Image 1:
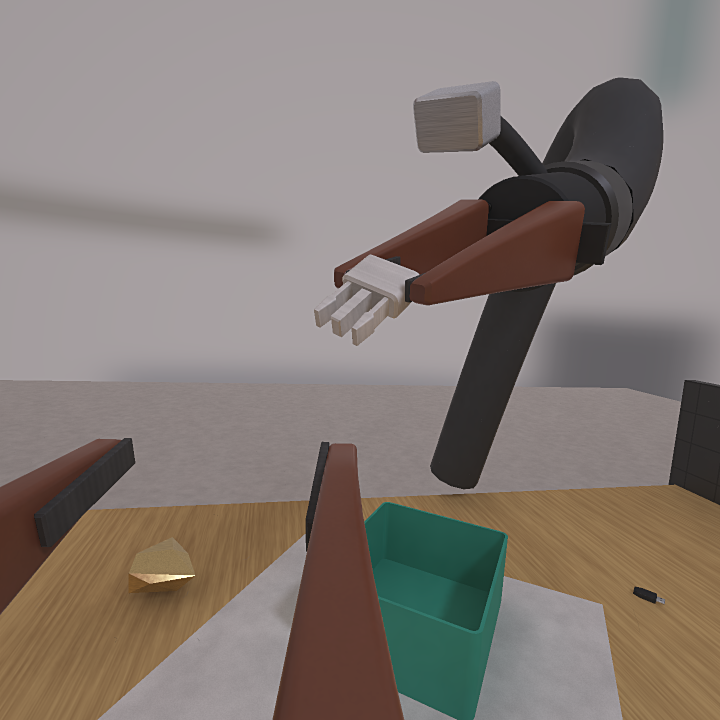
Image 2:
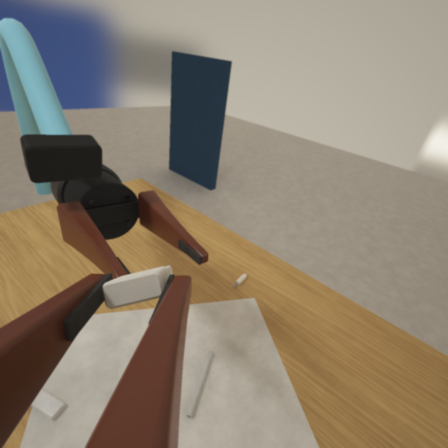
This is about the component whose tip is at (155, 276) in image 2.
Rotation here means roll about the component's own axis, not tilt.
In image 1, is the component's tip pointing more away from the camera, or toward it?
Toward
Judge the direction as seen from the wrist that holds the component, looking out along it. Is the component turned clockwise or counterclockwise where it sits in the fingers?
Counterclockwise
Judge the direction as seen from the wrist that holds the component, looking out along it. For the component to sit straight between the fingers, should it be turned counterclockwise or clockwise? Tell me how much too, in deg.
Clockwise, 14°
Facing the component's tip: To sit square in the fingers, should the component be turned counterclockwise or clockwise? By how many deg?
Counterclockwise, 14°
